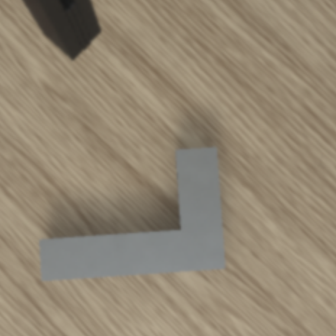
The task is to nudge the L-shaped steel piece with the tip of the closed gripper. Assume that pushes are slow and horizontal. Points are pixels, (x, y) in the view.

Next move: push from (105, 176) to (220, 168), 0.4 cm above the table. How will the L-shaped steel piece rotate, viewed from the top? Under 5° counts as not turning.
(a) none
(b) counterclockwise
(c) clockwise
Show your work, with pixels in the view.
In the view, it goes mostly right.
The center of mass is at (153, 234).
The push's line passes above the center of mass.
Pushing right, above the center of mass, turns it clockwise.
Answer: c
